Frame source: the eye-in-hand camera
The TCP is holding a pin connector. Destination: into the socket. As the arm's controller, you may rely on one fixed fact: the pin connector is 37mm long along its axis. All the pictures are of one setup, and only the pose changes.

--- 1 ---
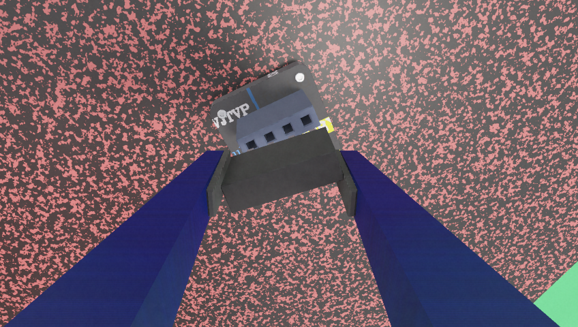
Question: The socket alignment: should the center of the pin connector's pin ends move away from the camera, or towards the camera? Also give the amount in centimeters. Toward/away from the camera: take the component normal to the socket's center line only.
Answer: away, 0.05 cm
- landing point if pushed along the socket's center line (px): (279,132)
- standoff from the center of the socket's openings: 1.09 cm

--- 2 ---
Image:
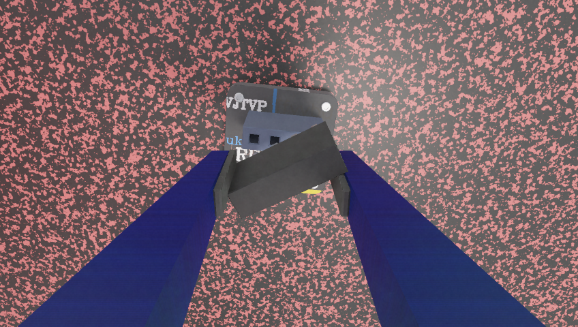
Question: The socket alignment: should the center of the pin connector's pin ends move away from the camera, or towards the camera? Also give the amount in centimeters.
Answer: away, 0.20 cm
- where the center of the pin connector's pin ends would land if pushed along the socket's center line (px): (285,137)
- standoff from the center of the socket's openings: 0.58 cm
